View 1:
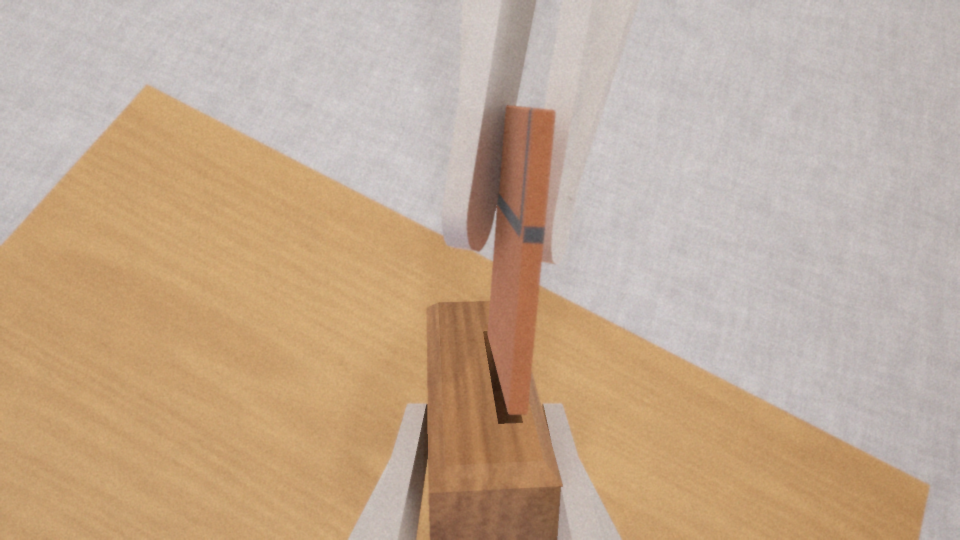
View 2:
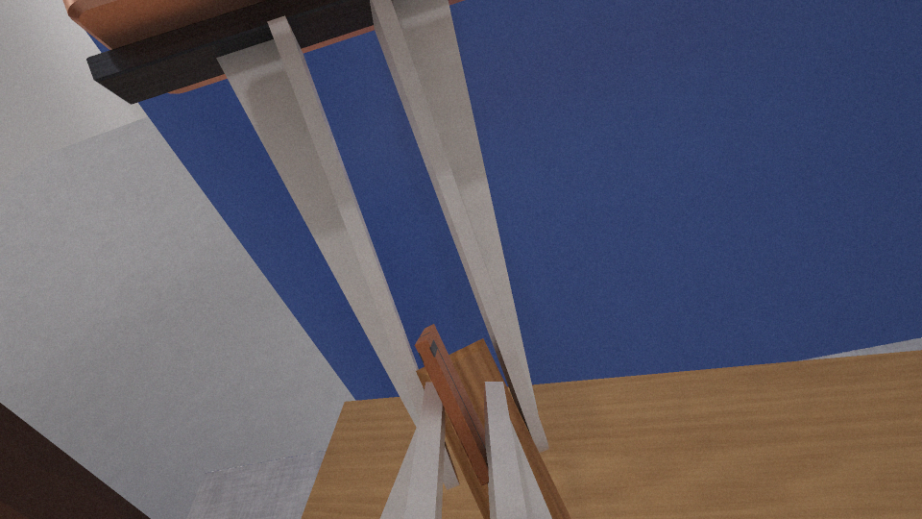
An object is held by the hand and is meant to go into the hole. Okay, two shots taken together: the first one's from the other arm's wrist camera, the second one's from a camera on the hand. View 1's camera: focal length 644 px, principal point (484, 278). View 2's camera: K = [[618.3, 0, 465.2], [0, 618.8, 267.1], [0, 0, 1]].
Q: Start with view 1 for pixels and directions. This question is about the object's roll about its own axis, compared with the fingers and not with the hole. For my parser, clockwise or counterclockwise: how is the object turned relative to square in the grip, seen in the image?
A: counterclockwise

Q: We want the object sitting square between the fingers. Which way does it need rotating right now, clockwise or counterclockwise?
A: It needs rotating clockwise, by 25°.

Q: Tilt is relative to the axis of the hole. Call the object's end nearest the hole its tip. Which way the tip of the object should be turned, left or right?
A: It should be turned to the right.

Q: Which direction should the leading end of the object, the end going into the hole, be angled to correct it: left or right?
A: right

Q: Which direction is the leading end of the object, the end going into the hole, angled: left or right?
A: left

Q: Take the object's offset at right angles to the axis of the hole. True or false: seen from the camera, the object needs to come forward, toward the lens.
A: False

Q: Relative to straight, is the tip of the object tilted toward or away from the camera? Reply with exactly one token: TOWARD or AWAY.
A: TOWARD

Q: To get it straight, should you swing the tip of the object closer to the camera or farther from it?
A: farther

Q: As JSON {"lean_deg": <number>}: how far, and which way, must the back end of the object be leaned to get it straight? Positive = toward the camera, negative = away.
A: {"lean_deg": 10}
